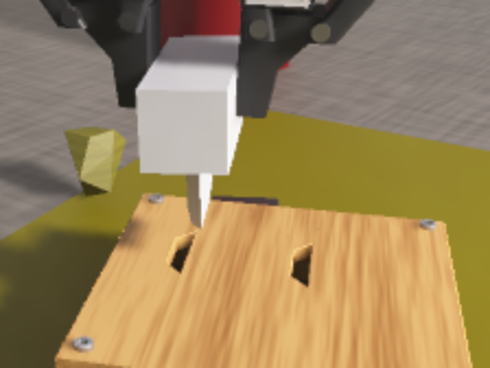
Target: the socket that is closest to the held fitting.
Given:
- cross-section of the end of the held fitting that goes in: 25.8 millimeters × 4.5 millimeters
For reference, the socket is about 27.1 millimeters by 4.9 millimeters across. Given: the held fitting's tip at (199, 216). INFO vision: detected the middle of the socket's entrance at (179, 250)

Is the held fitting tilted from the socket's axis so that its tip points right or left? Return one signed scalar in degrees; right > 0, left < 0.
3.5
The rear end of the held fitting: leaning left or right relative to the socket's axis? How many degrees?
left, 3.5 deg
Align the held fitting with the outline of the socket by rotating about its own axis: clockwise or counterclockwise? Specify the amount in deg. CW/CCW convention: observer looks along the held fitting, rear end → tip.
clockwise, 1.6 deg
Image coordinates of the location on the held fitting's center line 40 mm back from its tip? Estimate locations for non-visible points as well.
(196, 77)
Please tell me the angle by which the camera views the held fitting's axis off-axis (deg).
66.0 deg
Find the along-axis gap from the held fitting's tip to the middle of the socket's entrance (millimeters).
11.3 mm
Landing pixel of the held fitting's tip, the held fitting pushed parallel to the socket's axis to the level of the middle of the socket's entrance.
(197, 251)
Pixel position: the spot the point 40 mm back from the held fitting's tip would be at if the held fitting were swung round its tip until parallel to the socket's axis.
(205, 77)
